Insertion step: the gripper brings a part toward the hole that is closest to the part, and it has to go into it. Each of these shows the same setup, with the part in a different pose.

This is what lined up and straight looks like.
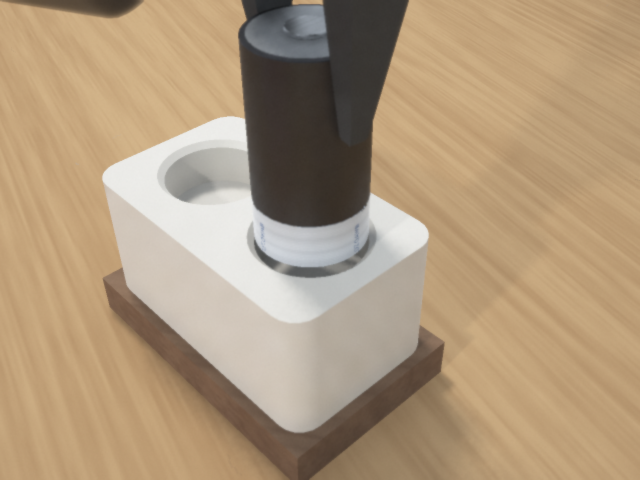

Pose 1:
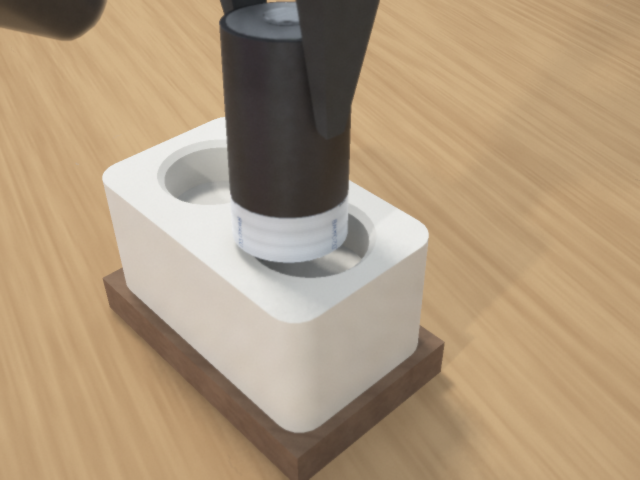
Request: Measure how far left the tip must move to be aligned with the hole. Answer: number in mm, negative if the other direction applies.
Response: -6.2

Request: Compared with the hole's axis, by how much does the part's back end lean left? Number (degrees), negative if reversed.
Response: -1

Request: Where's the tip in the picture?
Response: [290, 230]

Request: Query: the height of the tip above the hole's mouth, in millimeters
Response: 1.9 mm

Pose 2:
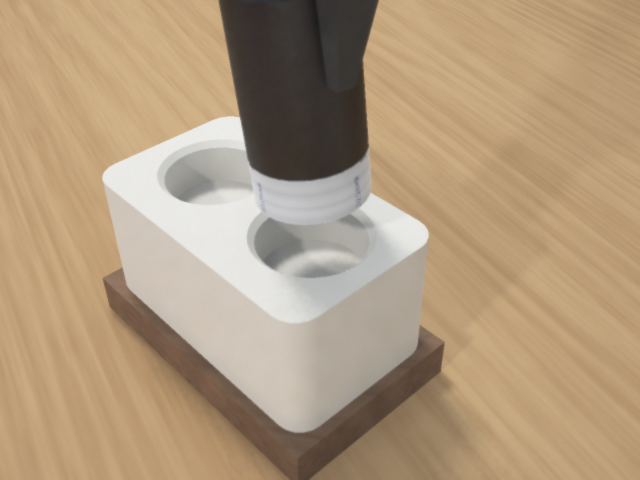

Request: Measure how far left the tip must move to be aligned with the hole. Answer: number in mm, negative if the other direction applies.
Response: 0.7

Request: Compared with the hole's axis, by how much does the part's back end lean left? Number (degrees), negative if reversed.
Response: 5

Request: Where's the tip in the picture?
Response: [313, 190]

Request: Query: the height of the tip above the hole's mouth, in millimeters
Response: 13.8 mm

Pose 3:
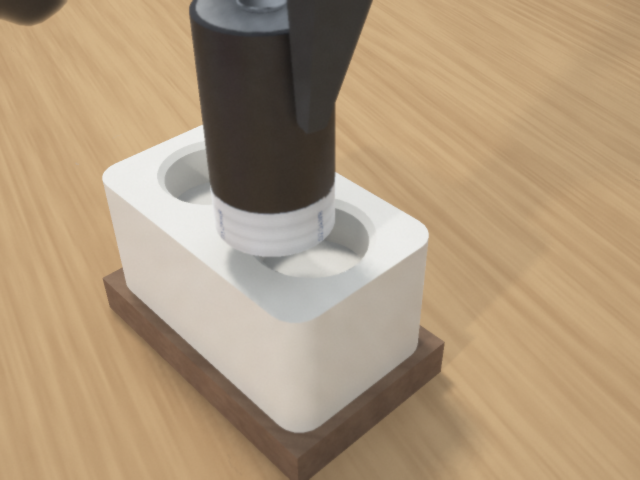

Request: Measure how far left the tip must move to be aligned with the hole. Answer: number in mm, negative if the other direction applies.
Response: -10.1

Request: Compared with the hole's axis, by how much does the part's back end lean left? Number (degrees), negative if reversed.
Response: 0

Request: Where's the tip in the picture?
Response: [275, 218]

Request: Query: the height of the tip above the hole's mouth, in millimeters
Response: 10.6 mm

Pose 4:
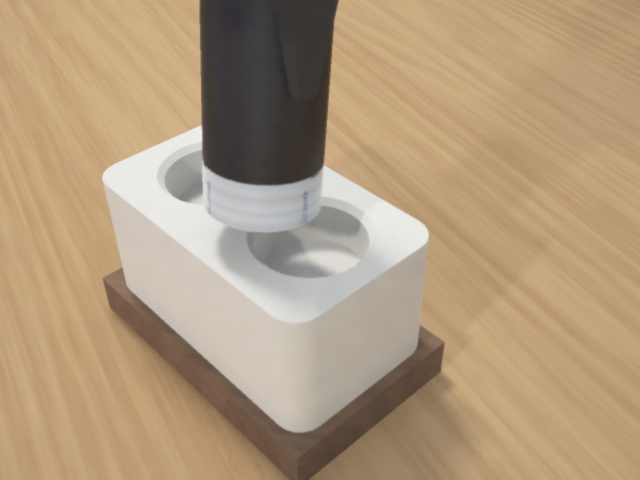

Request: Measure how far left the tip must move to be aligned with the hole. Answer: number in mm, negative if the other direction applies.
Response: -13.6

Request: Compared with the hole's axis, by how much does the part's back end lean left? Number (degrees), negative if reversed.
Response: -5

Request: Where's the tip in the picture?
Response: [262, 203]

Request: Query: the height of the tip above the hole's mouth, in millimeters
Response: 10.8 mm
